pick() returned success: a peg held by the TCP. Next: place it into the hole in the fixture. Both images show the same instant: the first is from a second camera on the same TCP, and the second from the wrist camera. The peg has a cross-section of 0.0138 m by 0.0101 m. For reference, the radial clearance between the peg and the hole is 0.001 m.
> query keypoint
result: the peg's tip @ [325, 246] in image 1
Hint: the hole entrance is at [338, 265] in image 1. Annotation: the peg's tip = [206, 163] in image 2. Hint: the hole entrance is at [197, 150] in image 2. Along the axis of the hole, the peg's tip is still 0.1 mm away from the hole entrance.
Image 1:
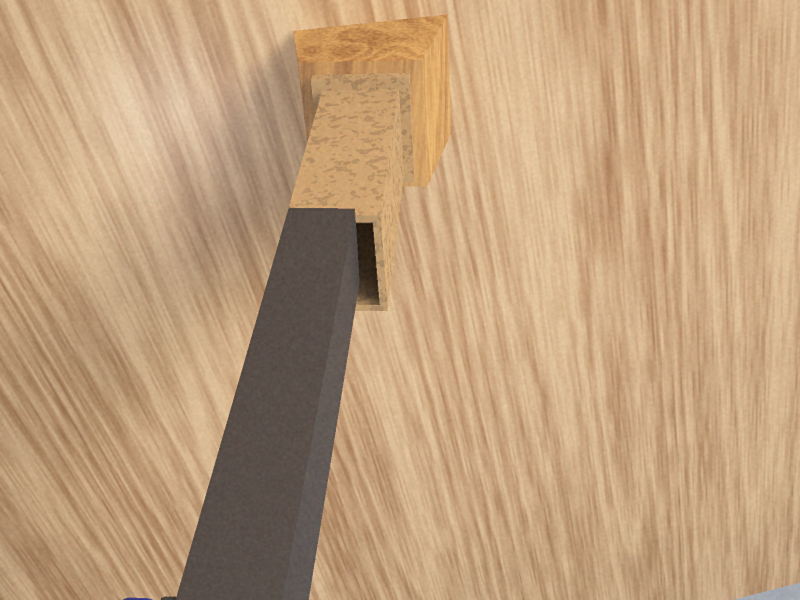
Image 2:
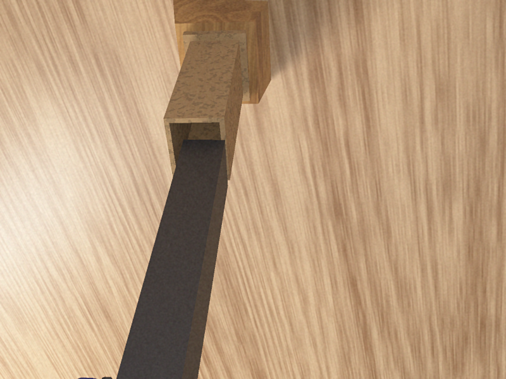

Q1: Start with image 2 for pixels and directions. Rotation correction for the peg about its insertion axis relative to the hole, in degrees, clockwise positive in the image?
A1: -2

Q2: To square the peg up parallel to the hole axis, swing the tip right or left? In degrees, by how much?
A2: 0 deg

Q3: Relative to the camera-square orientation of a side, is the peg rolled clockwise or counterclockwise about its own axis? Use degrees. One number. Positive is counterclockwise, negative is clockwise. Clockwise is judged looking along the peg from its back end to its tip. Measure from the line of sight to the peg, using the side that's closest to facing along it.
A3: 14

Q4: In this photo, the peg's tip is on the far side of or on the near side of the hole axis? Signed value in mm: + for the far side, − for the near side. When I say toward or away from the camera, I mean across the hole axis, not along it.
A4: 3

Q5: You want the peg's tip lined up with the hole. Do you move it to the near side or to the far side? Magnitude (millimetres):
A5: 3 mm to the near side
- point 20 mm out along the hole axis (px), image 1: [322, 346]
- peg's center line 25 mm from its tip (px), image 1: [302, 349]
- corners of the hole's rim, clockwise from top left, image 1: [294, 223], [372, 222], [379, 304], [306, 305]
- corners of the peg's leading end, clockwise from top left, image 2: [183, 139], [225, 139], [227, 186], [188, 185]
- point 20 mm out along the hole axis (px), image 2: [185, 200]
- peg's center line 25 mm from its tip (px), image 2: [192, 229]
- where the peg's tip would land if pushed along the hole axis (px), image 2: [206, 162]
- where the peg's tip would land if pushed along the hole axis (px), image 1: [325, 245]
